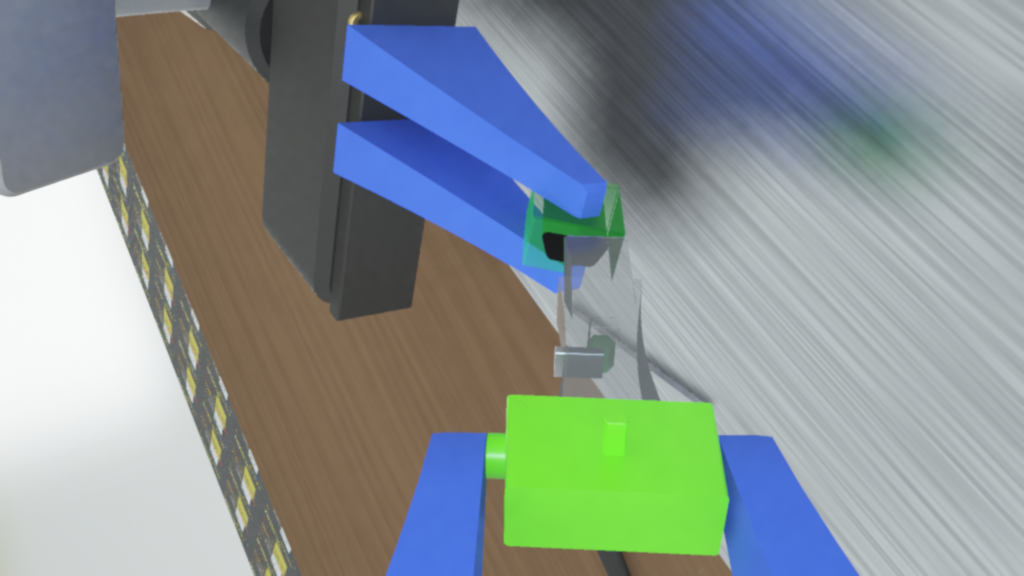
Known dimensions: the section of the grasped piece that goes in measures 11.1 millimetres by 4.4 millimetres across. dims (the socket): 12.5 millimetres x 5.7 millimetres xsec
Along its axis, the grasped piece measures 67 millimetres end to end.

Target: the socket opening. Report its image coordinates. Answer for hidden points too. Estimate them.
(573, 250)
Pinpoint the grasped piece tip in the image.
(594, 246)
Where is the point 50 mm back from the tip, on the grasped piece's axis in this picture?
(607, 426)
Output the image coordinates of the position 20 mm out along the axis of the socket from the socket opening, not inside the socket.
(574, 306)
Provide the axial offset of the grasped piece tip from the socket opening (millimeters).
6.6 mm
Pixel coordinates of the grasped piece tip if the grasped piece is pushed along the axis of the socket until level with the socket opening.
(593, 230)
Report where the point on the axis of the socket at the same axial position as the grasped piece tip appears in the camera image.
(573, 267)
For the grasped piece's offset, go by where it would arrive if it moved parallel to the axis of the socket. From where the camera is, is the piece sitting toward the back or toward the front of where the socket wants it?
front
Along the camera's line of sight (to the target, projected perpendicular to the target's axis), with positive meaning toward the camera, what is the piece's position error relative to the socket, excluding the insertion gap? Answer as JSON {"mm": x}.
{"mm": 4.0}
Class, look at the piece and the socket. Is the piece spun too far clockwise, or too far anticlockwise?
anticlockwise
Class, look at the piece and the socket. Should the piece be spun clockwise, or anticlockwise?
clockwise
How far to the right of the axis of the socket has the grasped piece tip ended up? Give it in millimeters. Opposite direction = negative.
4.0
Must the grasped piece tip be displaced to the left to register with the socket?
Yes
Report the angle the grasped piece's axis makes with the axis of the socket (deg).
0.0°
